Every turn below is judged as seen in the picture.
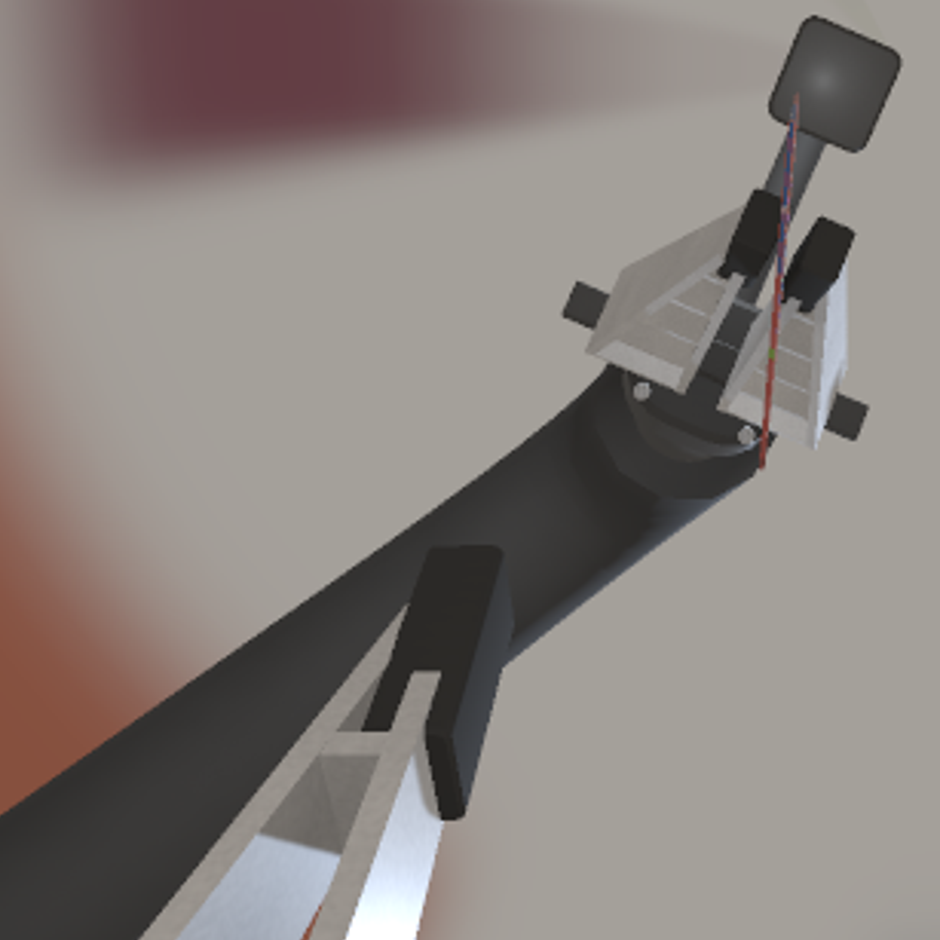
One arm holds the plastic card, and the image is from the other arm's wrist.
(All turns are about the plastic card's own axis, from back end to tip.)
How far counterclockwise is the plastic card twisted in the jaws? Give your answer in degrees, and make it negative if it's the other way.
+19
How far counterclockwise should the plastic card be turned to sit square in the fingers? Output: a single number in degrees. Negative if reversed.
-19
